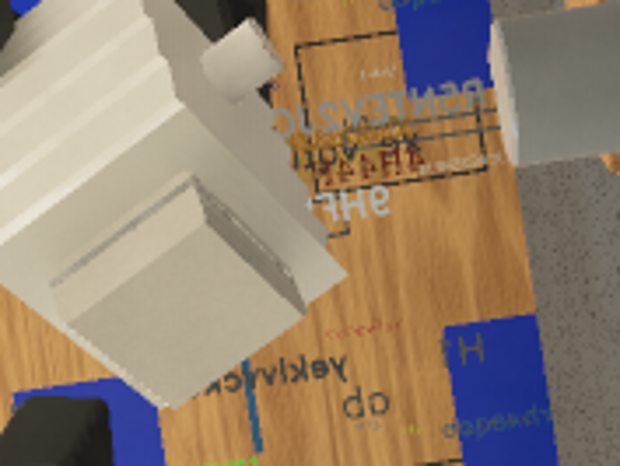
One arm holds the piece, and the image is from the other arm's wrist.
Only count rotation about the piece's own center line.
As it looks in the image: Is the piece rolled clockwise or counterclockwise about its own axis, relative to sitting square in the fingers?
clockwise
